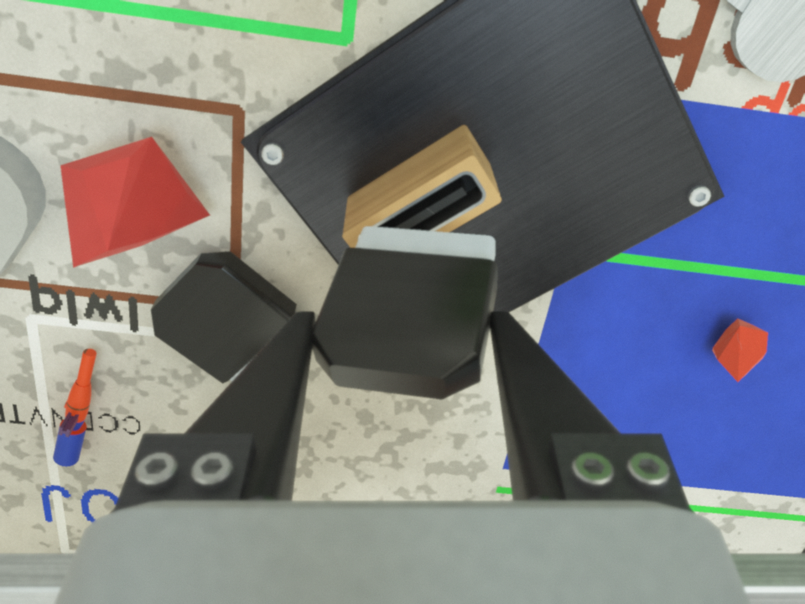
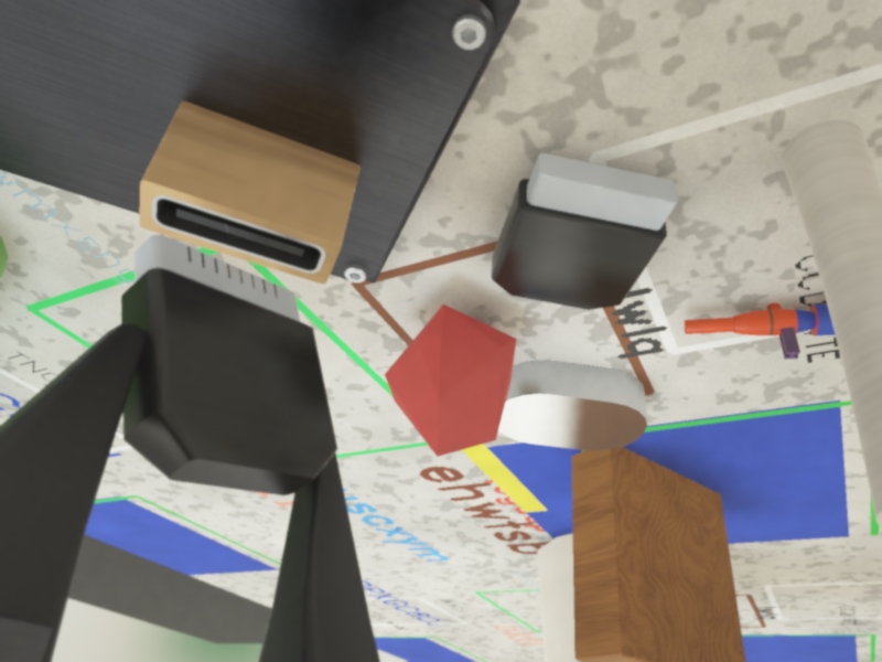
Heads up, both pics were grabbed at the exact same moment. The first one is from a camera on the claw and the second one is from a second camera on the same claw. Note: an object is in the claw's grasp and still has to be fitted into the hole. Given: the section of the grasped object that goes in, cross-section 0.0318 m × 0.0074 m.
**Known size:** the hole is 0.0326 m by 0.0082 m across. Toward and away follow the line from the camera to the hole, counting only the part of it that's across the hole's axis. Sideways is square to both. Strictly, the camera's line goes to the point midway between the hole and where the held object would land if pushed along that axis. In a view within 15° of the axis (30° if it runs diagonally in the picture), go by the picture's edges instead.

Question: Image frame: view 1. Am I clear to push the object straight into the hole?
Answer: No. Tilt the object's back end 15 degrees to the right and 15 degrees nearer to the camera, pivoting on its leading end. Twist it 29 degrees anticlockwise, as seen from its back end. Move the object 1 mm to the left and 1 mm nearer to the camera. Then slide it straight in.
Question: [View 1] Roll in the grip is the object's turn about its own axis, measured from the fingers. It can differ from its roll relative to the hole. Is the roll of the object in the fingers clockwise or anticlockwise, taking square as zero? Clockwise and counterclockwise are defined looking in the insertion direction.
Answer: Anticlockwise
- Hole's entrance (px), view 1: [420, 218]
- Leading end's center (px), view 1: [428, 242]
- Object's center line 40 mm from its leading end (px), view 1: [389, 375]
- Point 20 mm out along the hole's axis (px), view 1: [423, 255]
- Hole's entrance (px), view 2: [240, 236]
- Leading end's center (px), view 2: [221, 275]
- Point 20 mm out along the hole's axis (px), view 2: [211, 316]
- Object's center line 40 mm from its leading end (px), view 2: [244, 468]
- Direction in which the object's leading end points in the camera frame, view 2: [-0.27, -0.81, 0.52]
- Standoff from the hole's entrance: 12 mm
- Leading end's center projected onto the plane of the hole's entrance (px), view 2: [237, 230]
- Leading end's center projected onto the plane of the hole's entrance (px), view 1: [426, 221]
